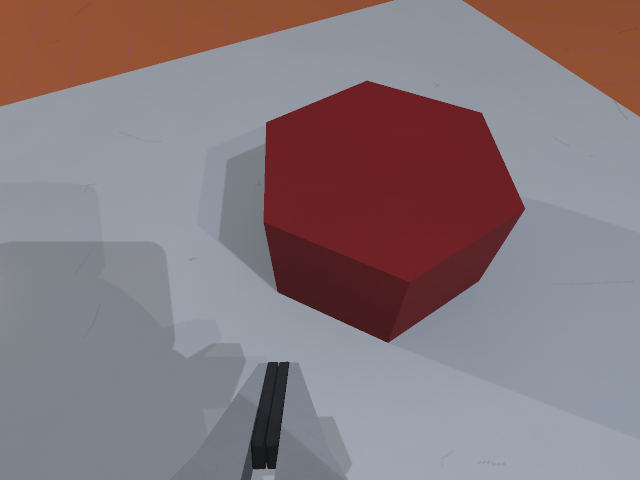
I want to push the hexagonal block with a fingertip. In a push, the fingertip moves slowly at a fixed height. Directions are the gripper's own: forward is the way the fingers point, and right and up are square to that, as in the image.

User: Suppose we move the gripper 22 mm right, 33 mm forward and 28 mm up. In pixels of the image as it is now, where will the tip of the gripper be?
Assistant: (358, 225)

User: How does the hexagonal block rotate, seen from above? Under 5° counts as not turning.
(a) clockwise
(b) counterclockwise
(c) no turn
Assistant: c

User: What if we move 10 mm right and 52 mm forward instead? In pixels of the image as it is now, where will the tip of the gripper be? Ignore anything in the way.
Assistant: (319, 290)

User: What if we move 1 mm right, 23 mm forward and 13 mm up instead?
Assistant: (288, 285)

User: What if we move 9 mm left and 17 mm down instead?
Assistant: (245, 433)

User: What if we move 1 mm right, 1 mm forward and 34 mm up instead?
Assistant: (276, 230)

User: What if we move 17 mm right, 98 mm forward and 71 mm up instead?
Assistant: (332, 97)

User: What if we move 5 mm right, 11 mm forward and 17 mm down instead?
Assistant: (302, 402)

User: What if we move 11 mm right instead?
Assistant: (324, 370)
